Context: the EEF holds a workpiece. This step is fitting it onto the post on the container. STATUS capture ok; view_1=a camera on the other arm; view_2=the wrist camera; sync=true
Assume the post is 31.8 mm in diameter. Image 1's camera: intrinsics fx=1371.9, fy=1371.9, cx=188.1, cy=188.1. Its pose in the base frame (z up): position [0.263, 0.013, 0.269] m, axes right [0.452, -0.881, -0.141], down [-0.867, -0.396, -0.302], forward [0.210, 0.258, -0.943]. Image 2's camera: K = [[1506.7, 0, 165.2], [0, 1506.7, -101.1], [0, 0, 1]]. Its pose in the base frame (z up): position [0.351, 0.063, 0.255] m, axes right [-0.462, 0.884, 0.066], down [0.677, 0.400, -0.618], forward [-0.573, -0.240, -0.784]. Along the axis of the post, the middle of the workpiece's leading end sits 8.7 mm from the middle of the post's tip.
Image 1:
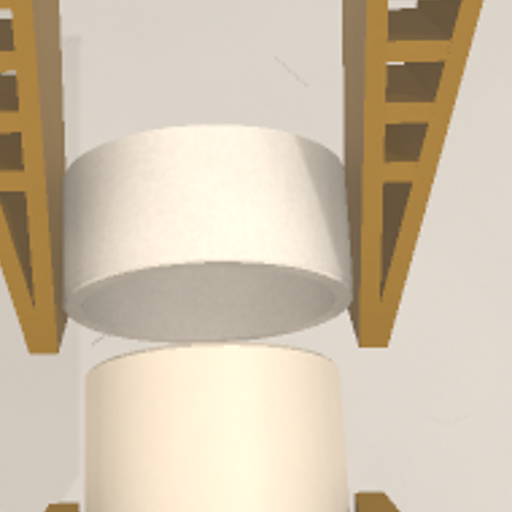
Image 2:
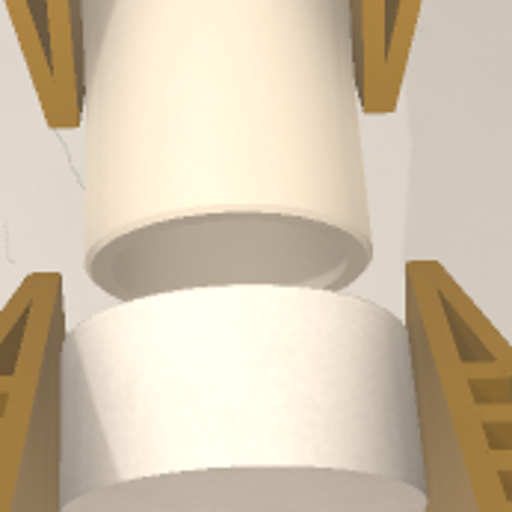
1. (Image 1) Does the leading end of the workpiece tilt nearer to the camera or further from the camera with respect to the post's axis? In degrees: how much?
0°
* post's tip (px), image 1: (212, 373)
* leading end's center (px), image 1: (208, 306)
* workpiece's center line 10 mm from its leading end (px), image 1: (205, 232)
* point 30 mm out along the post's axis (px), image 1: (203, 151)
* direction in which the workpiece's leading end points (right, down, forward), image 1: [0.03, 0.93, -0.36]
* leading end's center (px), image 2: (234, 345)
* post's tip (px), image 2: (229, 267)
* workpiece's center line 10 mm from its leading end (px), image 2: (239, 441)
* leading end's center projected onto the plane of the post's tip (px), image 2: (230, 267)
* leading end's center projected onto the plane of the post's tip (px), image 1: (211, 373)
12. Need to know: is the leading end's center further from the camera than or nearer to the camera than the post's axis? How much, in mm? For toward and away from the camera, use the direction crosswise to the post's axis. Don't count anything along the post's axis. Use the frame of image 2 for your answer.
0.1 mm further
